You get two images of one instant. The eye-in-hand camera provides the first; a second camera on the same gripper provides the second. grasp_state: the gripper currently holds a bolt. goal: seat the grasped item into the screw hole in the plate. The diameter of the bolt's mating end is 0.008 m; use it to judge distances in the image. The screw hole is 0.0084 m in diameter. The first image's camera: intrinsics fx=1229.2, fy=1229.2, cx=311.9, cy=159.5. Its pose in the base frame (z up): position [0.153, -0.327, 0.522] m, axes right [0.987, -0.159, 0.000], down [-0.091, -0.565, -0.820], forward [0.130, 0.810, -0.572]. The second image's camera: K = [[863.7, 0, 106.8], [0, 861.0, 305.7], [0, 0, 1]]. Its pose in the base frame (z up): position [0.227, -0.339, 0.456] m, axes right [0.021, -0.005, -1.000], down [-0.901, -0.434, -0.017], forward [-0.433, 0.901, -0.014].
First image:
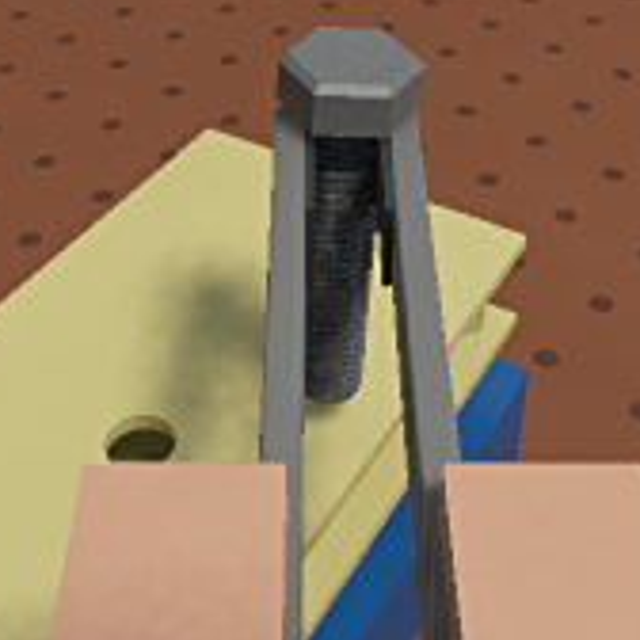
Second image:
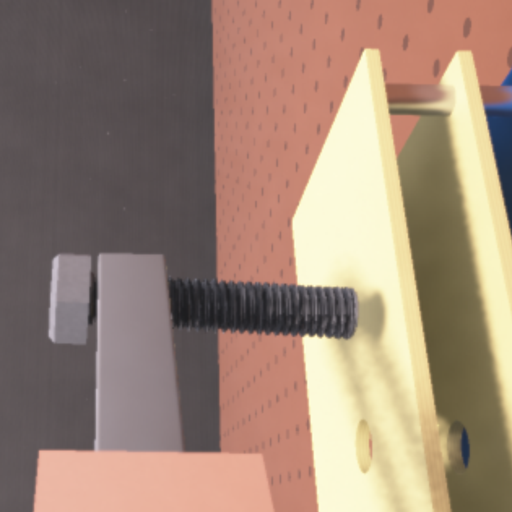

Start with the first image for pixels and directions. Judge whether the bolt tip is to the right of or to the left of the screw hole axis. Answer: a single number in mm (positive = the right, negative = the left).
22.2
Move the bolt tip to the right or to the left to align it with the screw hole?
left
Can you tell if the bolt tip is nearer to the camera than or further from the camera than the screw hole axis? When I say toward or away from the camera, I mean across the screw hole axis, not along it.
further
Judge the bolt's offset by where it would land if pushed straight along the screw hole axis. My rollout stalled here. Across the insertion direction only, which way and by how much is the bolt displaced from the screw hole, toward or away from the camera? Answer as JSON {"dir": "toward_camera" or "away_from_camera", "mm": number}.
{"dir": "away_from_camera", "mm": 3.0}
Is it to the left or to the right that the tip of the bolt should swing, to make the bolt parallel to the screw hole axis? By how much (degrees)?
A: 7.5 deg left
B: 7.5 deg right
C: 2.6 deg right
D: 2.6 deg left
C
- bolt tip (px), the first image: (328, 381)
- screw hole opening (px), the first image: (140, 442)
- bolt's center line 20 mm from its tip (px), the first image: (338, 247)
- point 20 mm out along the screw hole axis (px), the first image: (124, 312)
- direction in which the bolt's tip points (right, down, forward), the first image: [-0.05, 0.82, 0.57]
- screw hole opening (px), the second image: (363, 446)
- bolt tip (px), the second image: (351, 313)
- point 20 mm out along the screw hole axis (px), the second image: (235, 444)
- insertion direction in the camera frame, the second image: [1.00, 0.02, 0.01]
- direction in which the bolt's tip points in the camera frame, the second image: [1.00, 0.06, 0.04]
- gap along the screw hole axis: 4.8 mm
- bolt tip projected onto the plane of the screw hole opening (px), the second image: (383, 314)
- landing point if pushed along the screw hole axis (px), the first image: (328, 409)
